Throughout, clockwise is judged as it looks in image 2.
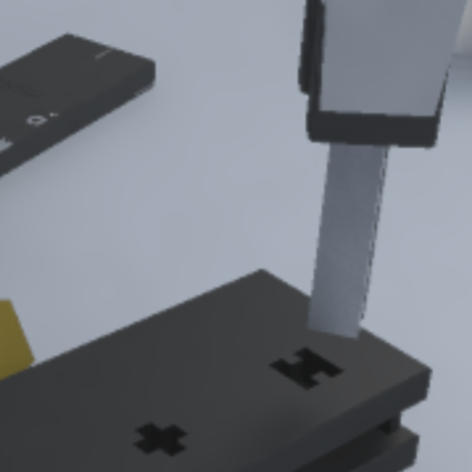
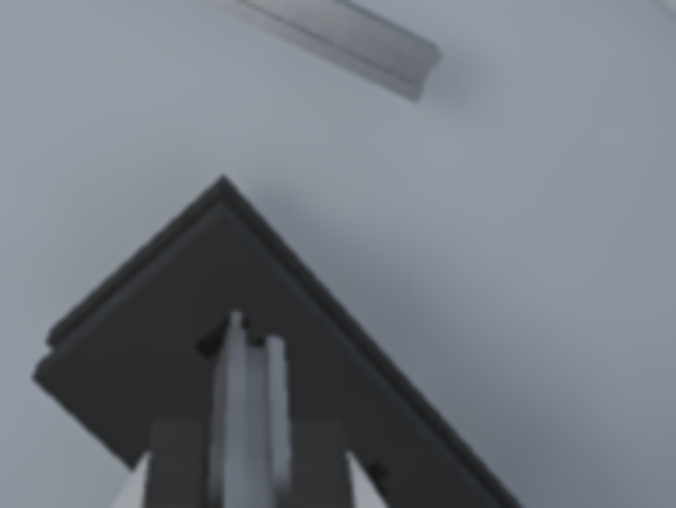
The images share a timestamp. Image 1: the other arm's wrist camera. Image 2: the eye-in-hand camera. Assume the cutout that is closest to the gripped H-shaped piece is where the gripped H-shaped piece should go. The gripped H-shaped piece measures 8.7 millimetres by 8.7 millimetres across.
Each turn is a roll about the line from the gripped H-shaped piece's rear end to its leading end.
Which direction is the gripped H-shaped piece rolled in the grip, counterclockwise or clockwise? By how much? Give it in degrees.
16.1° clockwise
